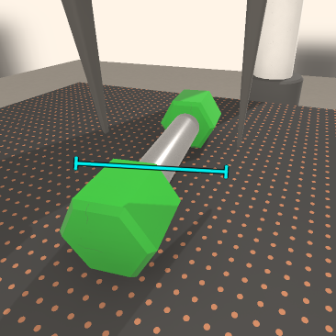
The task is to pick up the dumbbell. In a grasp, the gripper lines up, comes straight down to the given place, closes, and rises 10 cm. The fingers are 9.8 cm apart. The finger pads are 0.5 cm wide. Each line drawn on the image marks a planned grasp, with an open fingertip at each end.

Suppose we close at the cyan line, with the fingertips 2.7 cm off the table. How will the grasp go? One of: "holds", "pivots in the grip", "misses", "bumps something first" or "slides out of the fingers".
slides out of the fingers
